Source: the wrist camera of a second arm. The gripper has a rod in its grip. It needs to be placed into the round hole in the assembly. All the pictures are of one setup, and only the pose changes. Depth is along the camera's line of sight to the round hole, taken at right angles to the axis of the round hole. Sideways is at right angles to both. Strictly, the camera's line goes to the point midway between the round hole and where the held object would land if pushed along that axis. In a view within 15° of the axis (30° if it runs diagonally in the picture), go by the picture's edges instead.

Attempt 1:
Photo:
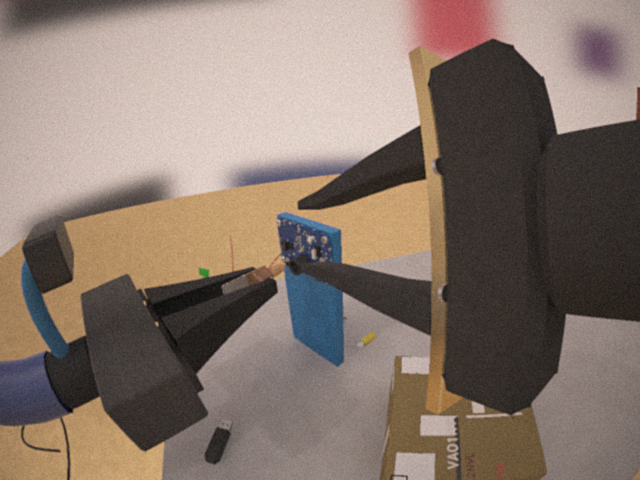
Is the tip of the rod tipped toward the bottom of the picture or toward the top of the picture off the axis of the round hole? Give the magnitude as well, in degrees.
Up, 4°

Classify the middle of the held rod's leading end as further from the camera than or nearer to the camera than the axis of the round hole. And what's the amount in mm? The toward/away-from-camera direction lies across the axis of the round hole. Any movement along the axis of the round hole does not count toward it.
Nearer, 4.6 mm
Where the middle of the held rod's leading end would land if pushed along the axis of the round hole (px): [292, 260]

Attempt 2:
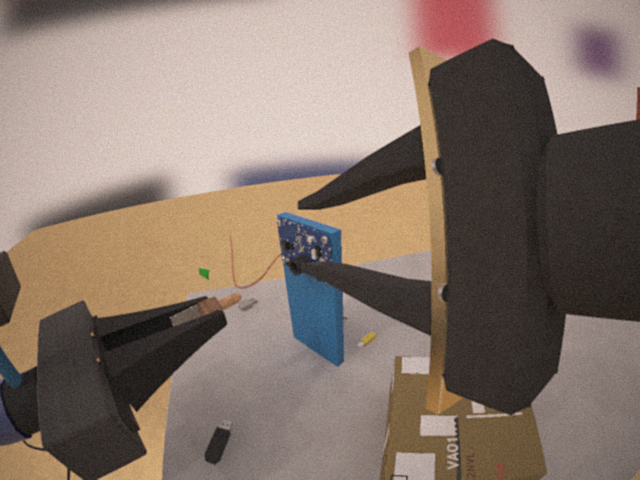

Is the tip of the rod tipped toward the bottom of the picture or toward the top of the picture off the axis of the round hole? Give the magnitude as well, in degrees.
0°

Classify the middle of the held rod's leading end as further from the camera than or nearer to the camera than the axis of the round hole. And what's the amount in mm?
0.0 mm
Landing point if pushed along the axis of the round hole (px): [293, 267]

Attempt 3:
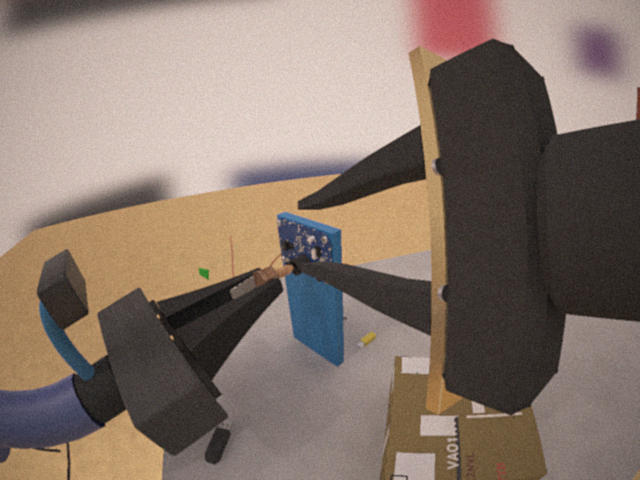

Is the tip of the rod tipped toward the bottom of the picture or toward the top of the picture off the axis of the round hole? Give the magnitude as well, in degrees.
Down, 2°

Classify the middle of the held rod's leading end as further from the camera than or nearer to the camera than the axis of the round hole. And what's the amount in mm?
Nearer, 0.9 mm
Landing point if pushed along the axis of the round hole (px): [293, 266]

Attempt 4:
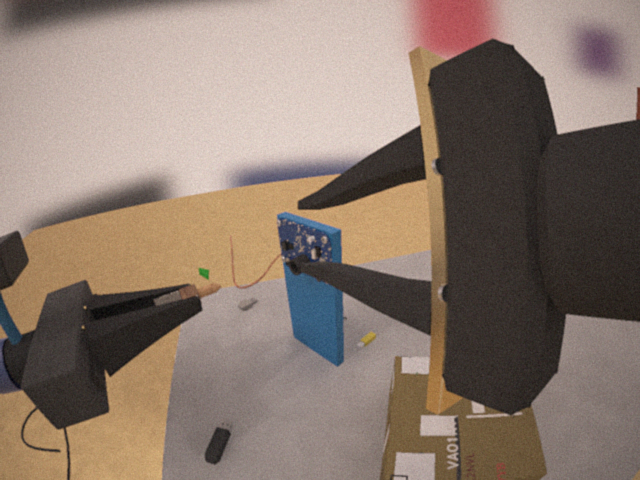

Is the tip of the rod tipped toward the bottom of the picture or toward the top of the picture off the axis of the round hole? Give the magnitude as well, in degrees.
Down, 5°

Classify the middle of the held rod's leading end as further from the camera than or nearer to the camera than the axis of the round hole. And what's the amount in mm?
Further, 24.2 mm
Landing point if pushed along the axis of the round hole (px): [275, 258]

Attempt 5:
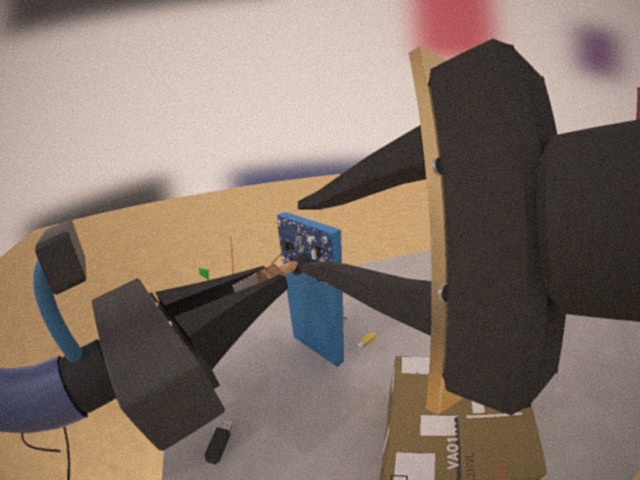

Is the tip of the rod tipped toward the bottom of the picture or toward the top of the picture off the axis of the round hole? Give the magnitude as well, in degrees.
Up, 1°

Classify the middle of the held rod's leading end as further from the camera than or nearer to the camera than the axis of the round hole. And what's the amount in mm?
Nearer, 9.6 mm
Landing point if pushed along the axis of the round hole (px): [297, 262]

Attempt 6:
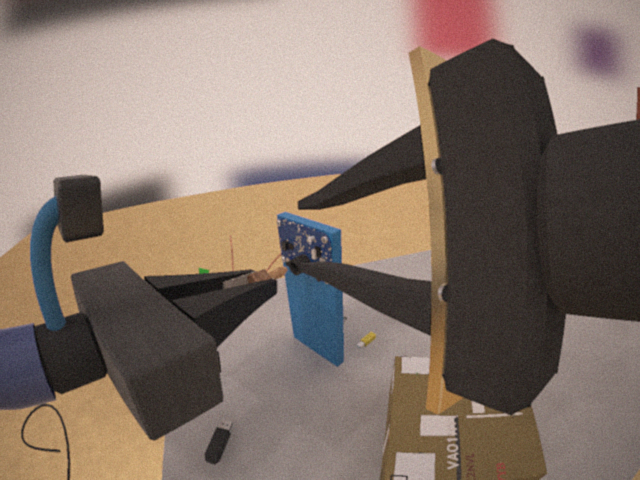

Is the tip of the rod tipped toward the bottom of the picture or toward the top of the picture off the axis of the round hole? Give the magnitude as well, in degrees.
0°

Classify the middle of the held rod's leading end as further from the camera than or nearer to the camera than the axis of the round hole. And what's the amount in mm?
Further, 1.1 mm
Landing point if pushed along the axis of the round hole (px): [292, 265]

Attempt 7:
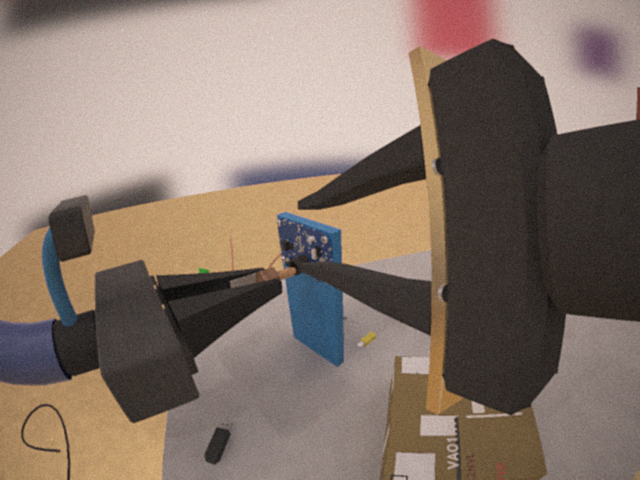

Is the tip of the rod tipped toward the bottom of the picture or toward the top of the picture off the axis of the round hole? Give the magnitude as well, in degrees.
Down, 7°

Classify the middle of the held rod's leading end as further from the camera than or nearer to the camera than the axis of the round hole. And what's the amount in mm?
Nearer, 0.4 mm
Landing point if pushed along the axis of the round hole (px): [295, 270]

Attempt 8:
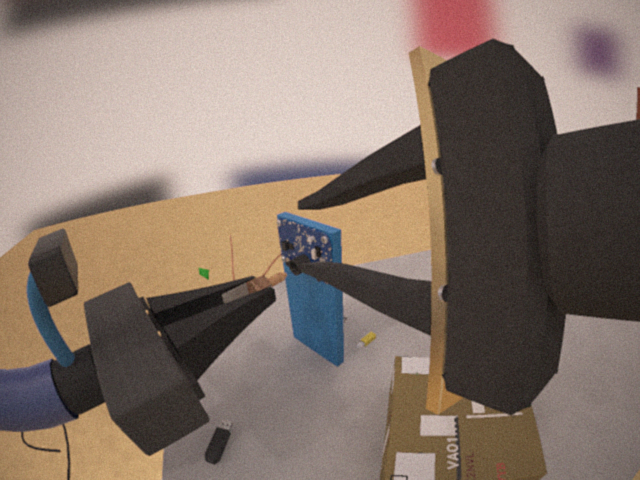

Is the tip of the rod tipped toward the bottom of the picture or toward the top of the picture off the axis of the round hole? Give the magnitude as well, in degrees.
Up, 1°
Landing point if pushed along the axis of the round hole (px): [294, 269]
